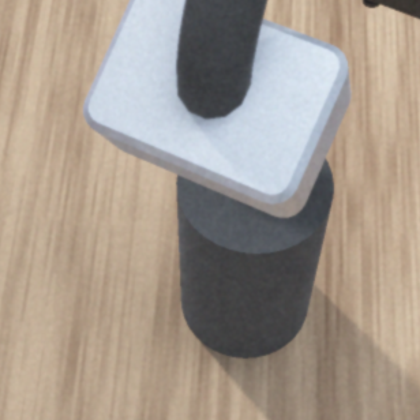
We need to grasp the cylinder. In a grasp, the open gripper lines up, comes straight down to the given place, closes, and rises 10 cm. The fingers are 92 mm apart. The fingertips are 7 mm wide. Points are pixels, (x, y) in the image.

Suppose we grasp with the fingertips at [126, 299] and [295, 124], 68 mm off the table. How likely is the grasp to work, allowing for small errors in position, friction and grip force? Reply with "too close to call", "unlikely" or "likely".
too close to call
